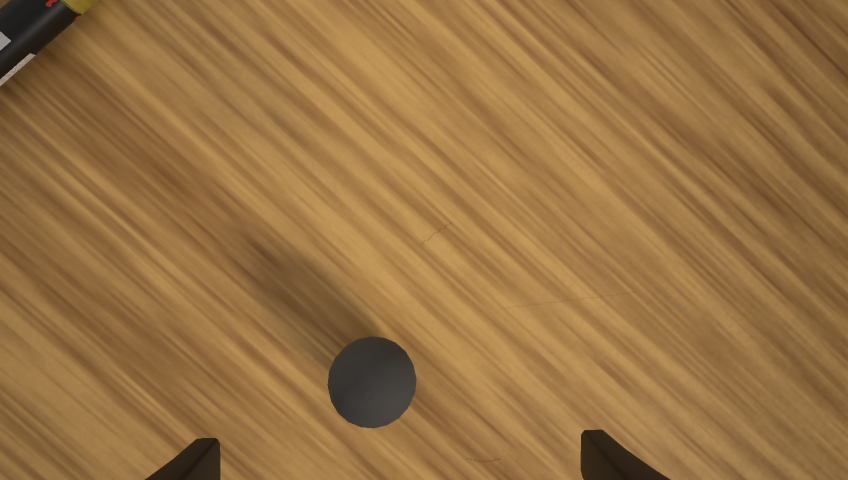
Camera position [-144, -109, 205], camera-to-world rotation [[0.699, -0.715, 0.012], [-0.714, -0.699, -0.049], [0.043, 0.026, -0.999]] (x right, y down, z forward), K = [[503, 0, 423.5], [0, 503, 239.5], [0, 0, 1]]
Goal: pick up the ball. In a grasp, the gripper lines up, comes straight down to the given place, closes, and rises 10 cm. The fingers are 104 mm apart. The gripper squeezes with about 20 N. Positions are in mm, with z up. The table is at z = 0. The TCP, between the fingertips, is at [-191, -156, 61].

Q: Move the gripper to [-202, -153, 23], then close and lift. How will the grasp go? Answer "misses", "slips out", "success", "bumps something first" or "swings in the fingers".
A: slips out

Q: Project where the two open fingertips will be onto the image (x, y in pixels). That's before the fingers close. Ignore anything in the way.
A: [231, 428] and [517, 422]

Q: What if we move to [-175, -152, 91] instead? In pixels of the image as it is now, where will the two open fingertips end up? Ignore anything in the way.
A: [211, 457] and [662, 447]

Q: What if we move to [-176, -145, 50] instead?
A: [244, 382] and [578, 377]

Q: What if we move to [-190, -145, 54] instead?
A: [209, 421] and [552, 414]
